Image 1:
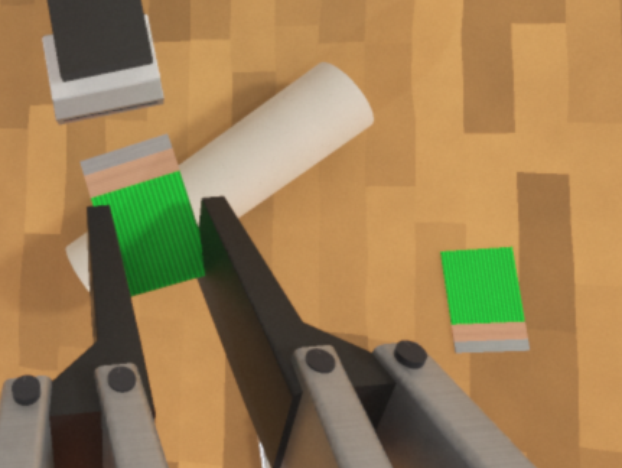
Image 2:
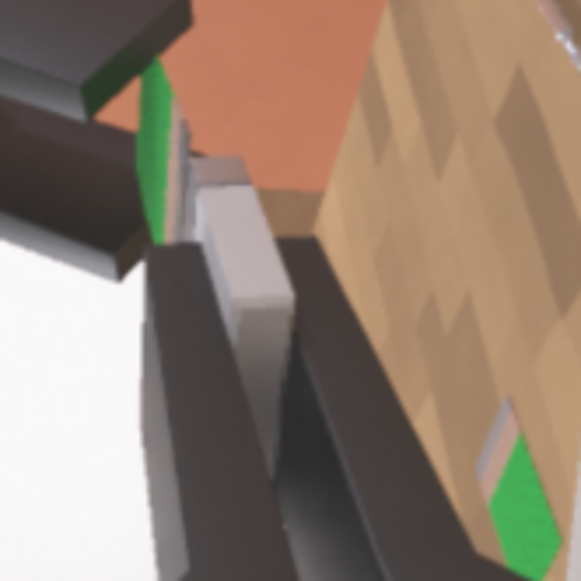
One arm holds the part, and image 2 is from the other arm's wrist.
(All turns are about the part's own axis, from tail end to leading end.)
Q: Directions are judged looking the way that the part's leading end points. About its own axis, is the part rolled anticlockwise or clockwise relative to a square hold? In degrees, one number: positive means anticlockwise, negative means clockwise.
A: 11.8
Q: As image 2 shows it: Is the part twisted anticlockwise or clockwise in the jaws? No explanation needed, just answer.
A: Clockwise
